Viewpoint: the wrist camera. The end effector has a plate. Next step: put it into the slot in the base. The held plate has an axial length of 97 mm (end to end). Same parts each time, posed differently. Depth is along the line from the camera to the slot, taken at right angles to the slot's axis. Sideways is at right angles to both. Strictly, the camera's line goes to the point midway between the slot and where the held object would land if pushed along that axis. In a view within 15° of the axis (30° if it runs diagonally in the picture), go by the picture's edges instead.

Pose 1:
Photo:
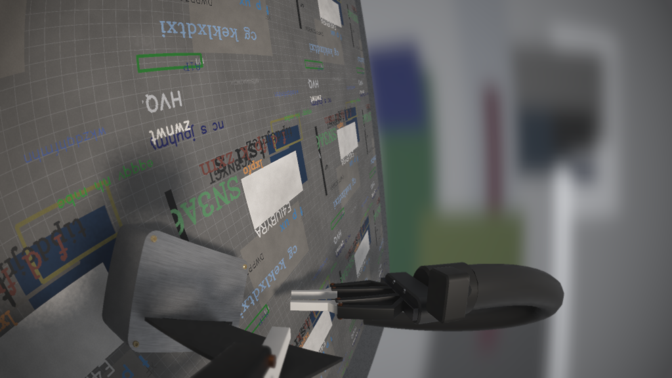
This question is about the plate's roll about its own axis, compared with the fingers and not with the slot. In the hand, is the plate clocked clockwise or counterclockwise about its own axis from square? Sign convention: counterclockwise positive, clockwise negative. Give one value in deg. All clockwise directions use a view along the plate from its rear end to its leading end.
-22.0
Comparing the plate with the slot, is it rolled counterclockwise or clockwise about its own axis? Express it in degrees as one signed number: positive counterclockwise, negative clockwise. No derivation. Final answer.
0.7
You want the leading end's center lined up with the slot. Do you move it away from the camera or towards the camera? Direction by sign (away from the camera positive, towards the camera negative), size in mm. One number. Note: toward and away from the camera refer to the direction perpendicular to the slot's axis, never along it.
14
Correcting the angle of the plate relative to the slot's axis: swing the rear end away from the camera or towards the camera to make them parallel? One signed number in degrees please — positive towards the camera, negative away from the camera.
0.0

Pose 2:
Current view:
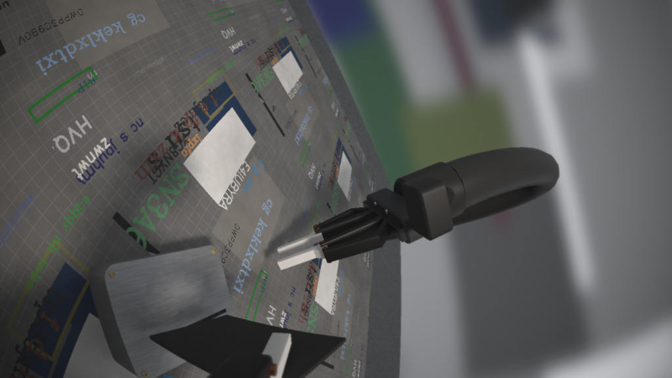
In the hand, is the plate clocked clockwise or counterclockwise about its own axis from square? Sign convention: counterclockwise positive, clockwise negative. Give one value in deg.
-6.3
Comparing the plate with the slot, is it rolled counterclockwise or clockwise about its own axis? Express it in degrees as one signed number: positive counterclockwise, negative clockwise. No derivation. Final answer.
-6.7
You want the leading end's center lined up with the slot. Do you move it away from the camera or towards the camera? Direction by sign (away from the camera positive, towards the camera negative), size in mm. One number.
8
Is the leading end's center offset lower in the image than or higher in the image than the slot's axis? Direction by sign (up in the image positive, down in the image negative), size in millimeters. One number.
-1

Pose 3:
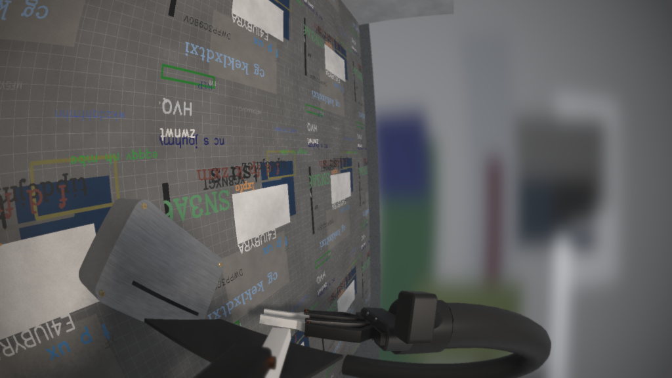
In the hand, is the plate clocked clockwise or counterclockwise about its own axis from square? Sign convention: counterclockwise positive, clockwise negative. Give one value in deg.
-19.8
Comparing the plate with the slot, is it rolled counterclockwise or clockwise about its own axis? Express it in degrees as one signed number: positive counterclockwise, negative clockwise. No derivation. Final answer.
17.3
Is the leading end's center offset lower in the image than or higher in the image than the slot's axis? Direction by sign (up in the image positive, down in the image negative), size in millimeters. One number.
-7
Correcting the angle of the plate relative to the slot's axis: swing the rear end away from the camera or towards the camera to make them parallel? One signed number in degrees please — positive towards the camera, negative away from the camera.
0.0

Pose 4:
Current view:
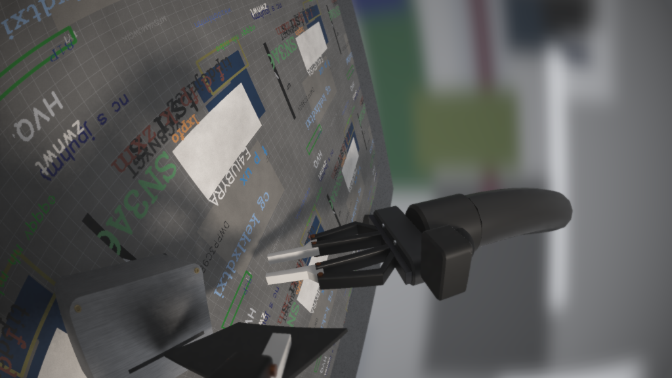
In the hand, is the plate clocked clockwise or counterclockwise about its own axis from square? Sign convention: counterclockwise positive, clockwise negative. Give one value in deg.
1.2
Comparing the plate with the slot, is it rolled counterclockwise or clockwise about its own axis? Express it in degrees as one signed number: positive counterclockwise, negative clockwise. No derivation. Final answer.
-2.2
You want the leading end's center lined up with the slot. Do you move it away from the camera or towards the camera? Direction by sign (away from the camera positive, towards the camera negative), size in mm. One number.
-17
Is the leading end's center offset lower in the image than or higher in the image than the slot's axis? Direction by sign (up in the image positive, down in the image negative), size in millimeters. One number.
20
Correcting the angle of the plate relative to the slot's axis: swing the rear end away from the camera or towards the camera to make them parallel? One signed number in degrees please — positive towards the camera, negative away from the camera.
-17.1

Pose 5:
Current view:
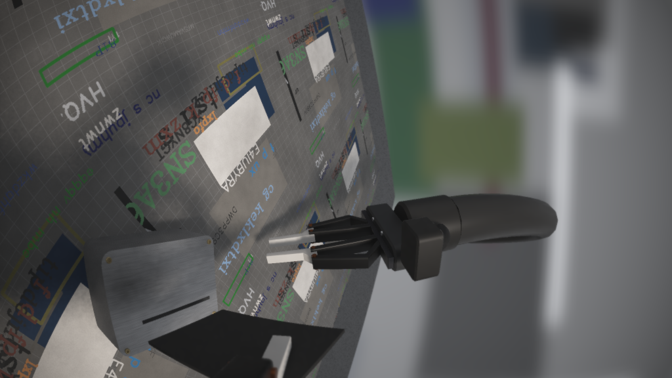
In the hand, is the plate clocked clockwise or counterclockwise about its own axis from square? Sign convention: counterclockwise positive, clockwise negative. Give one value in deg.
0.0
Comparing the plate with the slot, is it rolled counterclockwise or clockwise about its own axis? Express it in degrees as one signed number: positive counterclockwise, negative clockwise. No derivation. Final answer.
0.0
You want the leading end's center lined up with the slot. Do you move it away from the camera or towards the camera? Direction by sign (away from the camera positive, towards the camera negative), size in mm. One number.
10
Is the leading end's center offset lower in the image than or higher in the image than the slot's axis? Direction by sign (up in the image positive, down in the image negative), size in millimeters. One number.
-7
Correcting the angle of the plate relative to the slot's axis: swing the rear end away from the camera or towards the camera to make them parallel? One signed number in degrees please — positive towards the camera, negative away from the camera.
-6.7

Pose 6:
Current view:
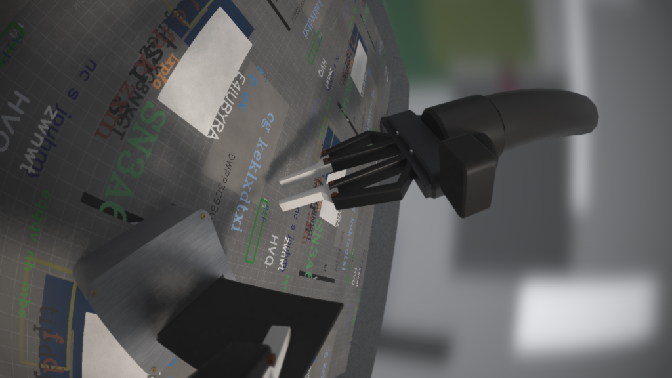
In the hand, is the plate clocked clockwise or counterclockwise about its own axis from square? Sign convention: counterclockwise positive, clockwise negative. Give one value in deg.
24.9
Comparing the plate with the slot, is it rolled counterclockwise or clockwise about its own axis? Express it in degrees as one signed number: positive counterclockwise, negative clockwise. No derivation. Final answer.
1.4
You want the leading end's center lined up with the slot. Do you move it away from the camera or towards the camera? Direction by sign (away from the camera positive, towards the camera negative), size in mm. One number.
1
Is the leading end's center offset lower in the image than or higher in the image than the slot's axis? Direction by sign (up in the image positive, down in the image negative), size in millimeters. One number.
-3
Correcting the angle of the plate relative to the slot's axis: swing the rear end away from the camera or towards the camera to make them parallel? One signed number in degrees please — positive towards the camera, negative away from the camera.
-2.5

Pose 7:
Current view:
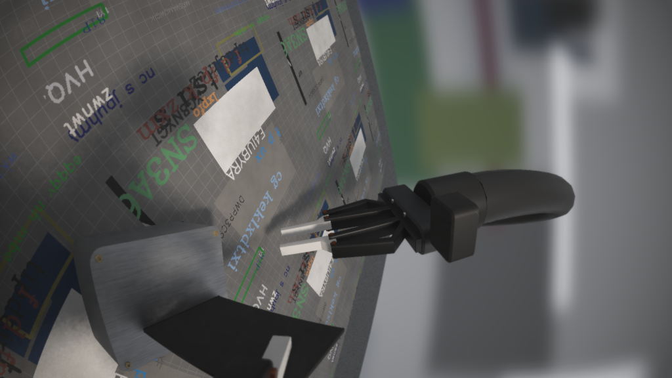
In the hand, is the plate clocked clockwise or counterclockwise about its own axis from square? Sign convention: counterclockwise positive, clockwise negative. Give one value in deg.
2.4
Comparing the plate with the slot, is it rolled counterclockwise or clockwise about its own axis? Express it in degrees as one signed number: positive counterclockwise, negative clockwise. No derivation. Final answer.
0.0
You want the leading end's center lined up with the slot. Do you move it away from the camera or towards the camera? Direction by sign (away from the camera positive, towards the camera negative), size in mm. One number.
0
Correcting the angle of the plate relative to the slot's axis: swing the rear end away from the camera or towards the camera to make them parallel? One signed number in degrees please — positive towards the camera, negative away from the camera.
0.0

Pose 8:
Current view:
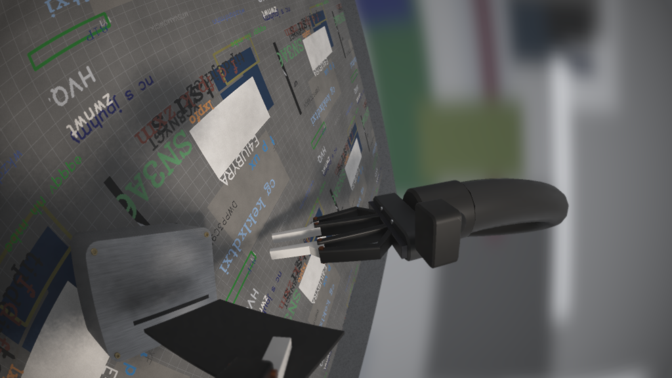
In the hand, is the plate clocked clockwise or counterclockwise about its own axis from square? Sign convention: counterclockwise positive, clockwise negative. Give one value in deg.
0.0
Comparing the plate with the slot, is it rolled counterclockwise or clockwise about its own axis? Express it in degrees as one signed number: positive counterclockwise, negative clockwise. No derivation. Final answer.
0.0
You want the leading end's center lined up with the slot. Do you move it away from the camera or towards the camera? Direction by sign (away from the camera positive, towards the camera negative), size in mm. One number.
0
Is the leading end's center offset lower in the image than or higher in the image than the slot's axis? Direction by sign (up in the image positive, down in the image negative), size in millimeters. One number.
0
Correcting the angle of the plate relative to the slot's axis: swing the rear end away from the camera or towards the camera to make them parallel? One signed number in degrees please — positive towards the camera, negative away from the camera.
0.0
